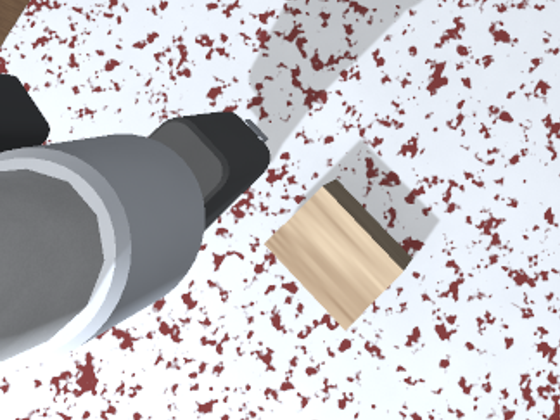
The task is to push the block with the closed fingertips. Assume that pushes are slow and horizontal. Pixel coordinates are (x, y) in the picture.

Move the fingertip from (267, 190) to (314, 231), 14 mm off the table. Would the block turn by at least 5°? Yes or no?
No
